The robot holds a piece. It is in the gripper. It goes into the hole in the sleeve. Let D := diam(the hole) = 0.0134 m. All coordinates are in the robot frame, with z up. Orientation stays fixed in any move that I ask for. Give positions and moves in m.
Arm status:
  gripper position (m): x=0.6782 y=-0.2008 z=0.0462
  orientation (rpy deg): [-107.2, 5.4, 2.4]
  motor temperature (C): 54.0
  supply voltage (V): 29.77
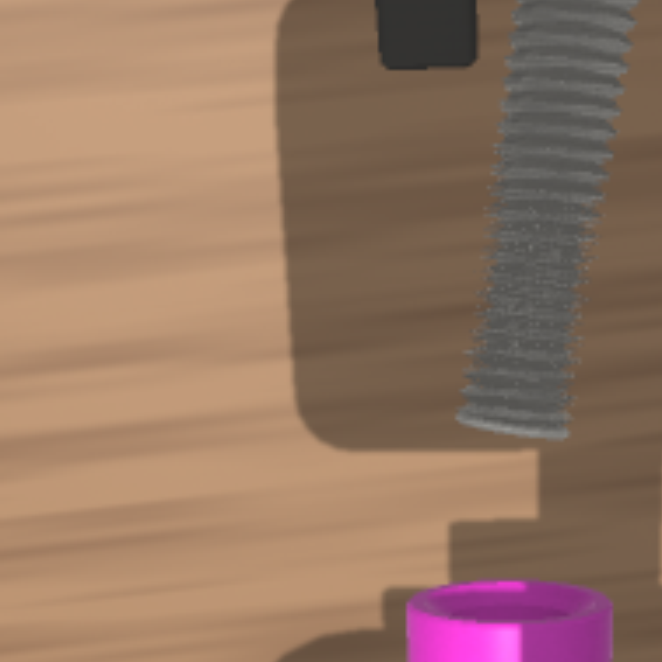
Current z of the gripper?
0.0462 m
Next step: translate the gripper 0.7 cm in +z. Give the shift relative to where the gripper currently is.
x=0.0000 y=0.0000 z=0.0070
